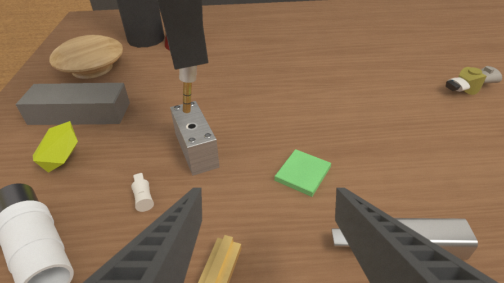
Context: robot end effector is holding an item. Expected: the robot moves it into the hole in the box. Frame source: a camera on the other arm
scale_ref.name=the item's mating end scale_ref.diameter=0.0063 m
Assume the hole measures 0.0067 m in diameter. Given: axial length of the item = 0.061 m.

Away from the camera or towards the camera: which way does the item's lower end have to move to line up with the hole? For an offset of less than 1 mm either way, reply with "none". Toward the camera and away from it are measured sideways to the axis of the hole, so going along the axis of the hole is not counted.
Away

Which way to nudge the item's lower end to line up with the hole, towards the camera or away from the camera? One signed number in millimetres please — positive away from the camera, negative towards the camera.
5.1

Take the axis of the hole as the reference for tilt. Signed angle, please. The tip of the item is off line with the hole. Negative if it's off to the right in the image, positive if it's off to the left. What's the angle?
10°

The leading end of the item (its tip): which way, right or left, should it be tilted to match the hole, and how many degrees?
Right, 10°

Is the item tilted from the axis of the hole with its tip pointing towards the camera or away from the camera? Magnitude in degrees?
Towards, 1°

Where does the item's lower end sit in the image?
(186, 111)

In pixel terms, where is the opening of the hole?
(191, 126)

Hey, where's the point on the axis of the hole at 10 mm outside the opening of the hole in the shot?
(190, 116)

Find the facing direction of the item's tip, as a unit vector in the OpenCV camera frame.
[-0.14, 0.78, 0.61]

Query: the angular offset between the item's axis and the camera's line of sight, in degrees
56°

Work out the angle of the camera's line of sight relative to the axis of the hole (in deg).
52°

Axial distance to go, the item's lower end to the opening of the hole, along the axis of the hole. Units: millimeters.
19.2 mm

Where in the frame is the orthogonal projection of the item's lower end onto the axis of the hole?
(188, 107)

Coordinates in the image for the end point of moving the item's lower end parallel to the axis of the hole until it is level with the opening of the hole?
(189, 130)

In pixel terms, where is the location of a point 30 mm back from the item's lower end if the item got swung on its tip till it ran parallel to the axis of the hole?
(180, 79)
